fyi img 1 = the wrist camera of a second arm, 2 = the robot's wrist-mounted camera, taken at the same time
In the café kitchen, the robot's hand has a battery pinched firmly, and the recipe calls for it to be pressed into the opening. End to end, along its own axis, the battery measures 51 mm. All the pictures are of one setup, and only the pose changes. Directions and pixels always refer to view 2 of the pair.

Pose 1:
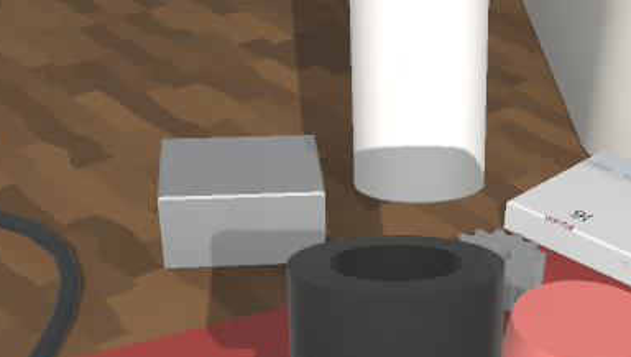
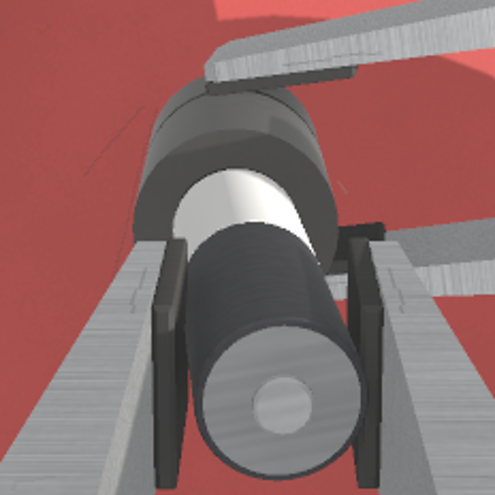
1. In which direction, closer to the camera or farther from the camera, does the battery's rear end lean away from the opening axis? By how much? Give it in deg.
0°

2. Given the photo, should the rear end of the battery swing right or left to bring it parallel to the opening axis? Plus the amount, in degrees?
Left, 4°

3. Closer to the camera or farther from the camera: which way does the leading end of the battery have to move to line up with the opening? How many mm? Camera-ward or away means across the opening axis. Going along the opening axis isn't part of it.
Farther, 3 mm

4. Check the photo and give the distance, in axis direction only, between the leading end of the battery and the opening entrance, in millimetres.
9 mm

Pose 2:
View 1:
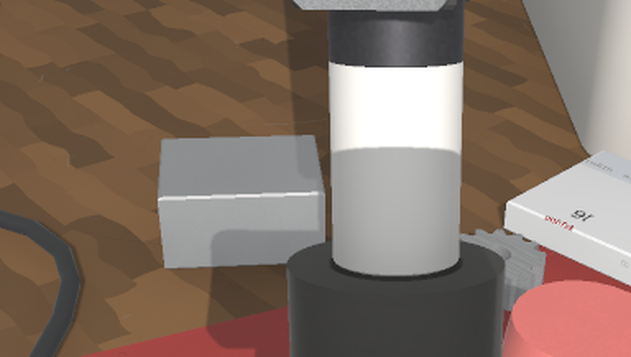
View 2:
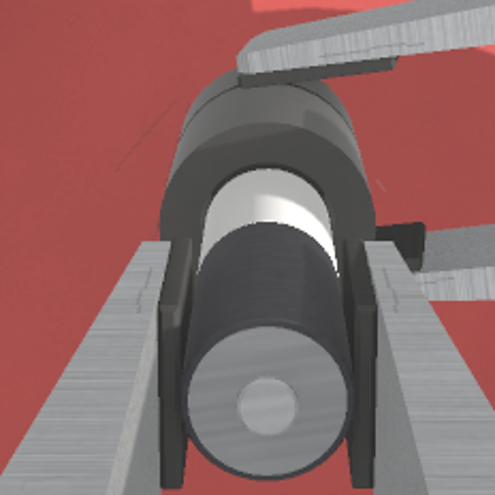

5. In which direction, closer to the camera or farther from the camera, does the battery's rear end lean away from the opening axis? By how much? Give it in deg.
0°

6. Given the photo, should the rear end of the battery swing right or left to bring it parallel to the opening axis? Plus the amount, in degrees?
0°

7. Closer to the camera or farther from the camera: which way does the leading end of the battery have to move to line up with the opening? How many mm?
0 mm

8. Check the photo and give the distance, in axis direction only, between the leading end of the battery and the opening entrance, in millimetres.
0 mm
